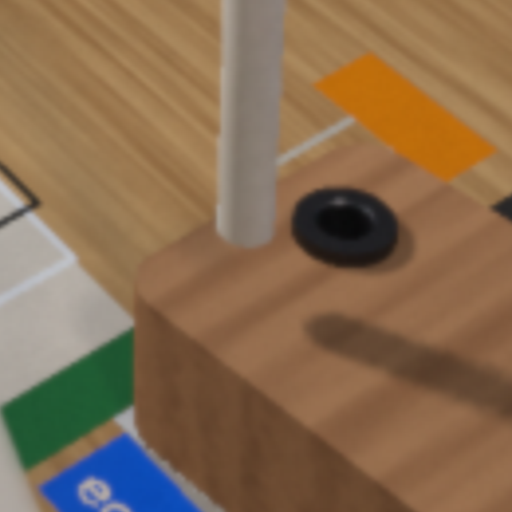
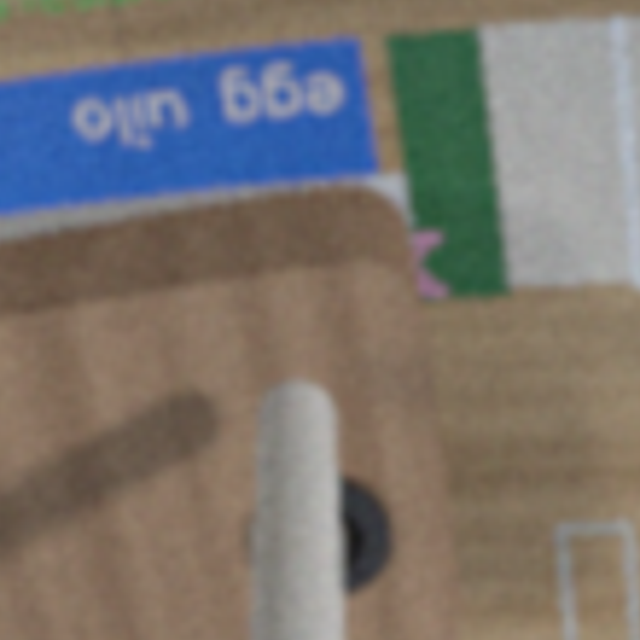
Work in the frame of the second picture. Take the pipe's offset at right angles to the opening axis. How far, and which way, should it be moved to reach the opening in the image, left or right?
3.2 mm right
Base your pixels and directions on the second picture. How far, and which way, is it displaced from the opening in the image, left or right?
3.2 mm left
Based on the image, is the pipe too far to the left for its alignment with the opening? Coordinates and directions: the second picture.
Yes
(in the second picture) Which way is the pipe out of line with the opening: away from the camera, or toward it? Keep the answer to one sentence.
It is out of line toward the camera.
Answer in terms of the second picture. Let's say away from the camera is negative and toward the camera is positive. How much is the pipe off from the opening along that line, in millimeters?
+21.8 mm
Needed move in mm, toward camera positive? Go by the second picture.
-21.8 mm
